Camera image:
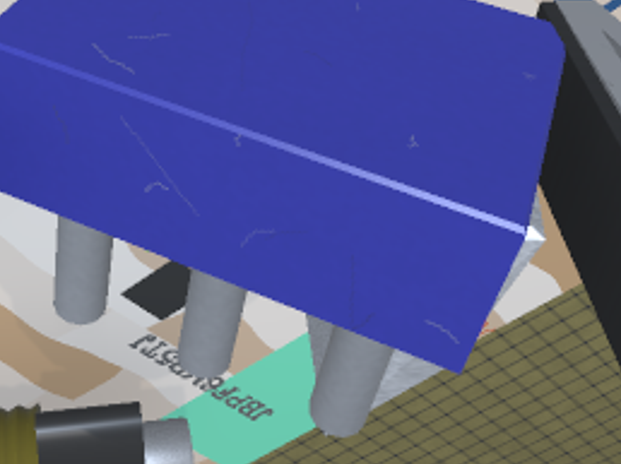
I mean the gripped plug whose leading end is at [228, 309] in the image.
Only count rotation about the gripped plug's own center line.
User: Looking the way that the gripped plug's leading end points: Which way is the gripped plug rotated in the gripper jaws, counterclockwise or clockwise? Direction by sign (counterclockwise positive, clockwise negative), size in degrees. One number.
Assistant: -24.5
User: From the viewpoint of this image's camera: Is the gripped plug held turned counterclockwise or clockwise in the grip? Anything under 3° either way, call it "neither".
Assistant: Clockwise
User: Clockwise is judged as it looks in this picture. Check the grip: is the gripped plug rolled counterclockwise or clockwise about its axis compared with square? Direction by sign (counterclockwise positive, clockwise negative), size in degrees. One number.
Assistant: -24.5
